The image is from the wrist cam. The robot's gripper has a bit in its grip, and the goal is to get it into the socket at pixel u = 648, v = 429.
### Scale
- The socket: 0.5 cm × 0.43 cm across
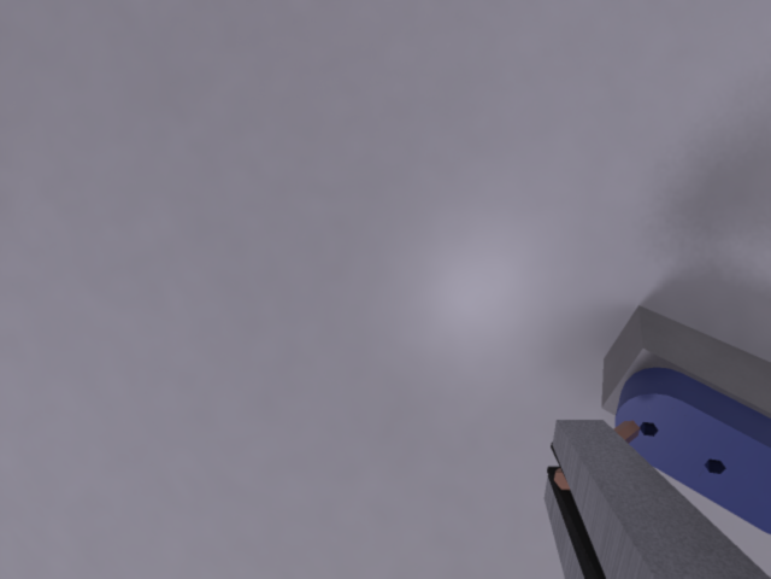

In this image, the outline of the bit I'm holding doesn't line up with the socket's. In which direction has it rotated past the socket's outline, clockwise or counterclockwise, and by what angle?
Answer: Counterclockwise, 18°.
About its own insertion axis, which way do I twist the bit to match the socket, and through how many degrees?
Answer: Clockwise, through 18 degrees.
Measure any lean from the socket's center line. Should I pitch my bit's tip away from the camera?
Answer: No.
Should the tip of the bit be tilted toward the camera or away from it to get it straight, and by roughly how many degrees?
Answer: Toward the camera, 10°
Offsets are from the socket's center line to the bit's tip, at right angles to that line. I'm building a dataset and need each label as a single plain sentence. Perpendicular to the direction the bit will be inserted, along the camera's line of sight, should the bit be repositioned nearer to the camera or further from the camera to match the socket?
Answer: It should be repositioned further from the camera.
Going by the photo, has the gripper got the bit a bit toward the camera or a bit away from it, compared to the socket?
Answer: A bit toward the camera, 6.1 mm.
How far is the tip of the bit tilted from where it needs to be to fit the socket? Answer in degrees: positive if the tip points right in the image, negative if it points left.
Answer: +17°
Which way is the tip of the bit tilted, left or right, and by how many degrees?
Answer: Right, 17 degrees
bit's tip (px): (631,428)
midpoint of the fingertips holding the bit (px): (570,456)
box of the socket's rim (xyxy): [639, 421, 658, 436]
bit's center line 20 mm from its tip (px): (598,453)
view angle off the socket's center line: 33 degrees
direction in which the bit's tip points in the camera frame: [0.74, -0.10, 0.67]
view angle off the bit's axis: 29 degrees
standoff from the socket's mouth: 10.9 mm
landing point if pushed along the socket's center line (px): (635,407)
